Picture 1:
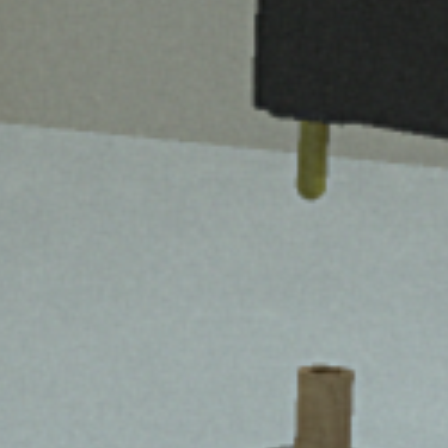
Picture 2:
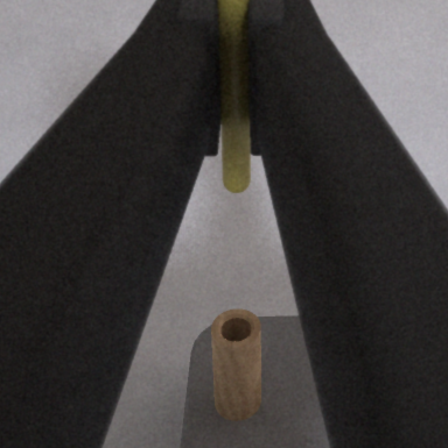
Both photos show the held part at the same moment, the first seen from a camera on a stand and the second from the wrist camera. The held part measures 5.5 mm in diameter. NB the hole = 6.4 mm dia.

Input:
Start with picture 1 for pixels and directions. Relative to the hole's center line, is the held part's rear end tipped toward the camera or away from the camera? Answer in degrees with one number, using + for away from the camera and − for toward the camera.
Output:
0.2

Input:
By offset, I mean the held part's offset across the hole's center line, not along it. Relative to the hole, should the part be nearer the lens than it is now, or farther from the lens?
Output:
Nearer

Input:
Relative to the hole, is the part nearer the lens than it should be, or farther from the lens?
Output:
Farther
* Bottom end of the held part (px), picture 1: [310, 200]
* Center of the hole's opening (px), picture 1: [326, 370]
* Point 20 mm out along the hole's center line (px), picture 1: [331, 263]
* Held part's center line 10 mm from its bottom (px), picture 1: [313, 145]
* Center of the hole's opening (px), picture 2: [236, 327]
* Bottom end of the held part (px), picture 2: [236, 190]
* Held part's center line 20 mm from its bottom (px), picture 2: [235, 101]
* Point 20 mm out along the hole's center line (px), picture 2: [234, 252]
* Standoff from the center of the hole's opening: 0.0308 m
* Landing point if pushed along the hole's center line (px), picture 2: [239, 307]
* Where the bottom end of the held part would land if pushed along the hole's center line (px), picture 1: [302, 365]
